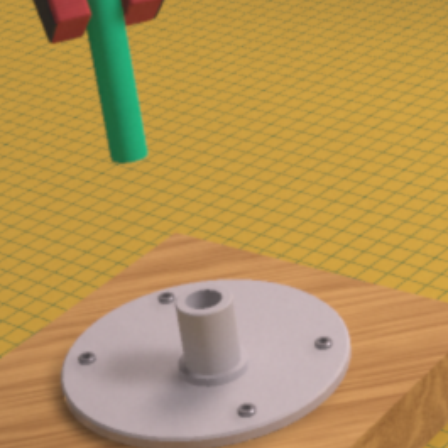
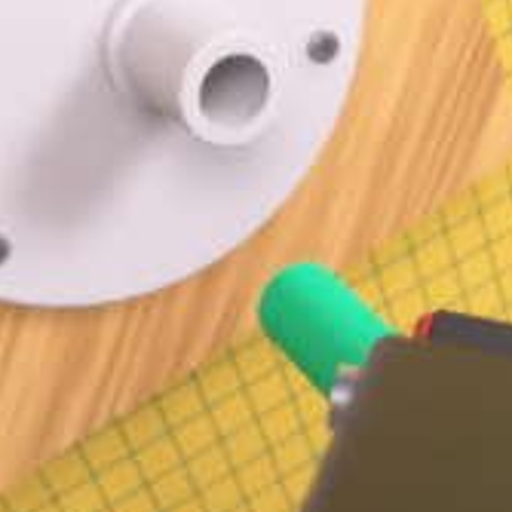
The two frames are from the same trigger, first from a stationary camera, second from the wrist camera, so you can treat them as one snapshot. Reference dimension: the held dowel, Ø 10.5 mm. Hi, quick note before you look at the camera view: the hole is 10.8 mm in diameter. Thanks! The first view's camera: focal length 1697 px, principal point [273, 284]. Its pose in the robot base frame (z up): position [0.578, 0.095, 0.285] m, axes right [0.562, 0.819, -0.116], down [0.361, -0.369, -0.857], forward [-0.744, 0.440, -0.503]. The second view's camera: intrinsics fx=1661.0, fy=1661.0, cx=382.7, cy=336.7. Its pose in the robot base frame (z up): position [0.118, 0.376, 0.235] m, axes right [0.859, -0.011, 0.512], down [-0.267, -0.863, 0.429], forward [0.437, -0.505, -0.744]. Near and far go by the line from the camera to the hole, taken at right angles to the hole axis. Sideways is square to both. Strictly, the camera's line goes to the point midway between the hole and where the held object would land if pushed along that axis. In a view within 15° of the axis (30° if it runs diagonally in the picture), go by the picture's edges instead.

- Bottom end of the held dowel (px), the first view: [129, 156]
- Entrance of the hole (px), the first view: [203, 299]
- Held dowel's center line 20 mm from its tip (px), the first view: [116, 87]
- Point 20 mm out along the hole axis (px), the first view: [193, 238]
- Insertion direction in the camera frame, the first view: [0.12, 0.86, 0.50]
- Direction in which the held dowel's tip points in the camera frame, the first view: [0.13, 0.90, 0.42]
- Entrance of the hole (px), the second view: [234, 91]
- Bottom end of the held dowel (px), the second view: [299, 303]
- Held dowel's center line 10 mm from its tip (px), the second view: [335, 340]
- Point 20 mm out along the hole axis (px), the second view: [304, 141]
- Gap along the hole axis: 43.8 mm
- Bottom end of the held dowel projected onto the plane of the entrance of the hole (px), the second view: [146, 170]
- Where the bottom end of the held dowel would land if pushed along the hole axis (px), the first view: [153, 292]
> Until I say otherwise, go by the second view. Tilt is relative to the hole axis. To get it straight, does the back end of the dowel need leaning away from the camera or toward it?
Away from the camera
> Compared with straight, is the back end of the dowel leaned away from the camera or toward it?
Toward the camera
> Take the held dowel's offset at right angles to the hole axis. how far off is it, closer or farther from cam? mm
closer, 3.4 mm
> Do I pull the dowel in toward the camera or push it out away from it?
Push it out away from the camera, 3.4 mm.
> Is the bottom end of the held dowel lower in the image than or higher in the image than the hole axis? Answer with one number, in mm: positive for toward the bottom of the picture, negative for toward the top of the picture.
15.9
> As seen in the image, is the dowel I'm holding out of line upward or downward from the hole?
downward
